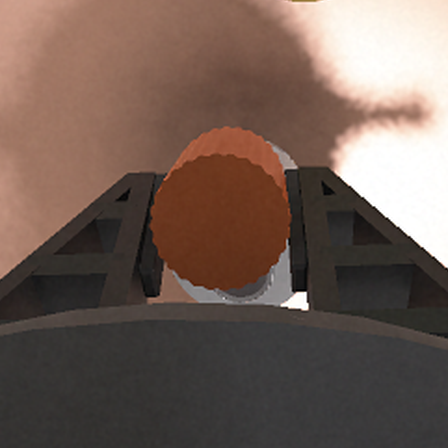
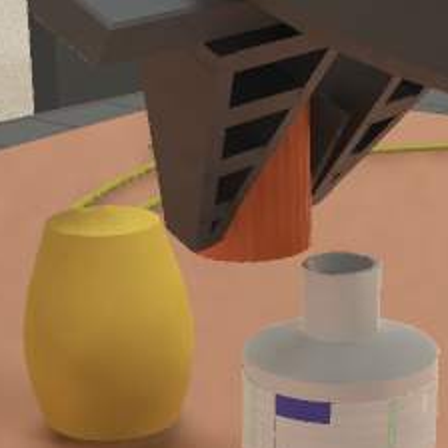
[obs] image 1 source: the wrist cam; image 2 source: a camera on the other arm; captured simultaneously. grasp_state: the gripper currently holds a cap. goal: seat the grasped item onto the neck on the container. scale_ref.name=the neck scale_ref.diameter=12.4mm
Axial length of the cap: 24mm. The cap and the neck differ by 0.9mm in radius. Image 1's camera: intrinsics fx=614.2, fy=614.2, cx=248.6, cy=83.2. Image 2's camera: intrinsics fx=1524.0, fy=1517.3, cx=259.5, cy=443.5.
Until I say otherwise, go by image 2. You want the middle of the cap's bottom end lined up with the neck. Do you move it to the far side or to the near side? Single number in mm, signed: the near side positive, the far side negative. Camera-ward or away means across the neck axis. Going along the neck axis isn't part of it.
8.8
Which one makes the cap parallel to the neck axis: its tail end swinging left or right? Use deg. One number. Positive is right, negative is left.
2
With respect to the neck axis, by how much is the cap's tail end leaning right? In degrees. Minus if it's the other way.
-2
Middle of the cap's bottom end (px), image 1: (229, 181)
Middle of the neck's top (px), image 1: (240, 270)
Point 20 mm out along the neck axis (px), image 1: (237, 325)
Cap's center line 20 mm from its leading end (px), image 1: (222, 214)
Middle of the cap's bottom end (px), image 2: (251, 244)
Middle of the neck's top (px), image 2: (341, 262)
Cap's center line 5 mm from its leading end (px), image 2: (250, 214)
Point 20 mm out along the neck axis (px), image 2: (343, 136)
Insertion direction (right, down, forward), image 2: [0.01, 0.91, 0.40]
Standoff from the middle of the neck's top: 0.4 mm
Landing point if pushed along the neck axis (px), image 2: (251, 247)
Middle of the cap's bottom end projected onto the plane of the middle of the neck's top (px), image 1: (229, 180)
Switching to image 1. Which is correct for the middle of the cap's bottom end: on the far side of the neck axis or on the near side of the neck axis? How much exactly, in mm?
Near side, 16.5 mm
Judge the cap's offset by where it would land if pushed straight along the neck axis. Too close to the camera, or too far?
Too close.
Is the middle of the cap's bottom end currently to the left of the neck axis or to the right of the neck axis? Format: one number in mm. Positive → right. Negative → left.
-3.3
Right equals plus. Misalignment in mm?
-3.3 mm
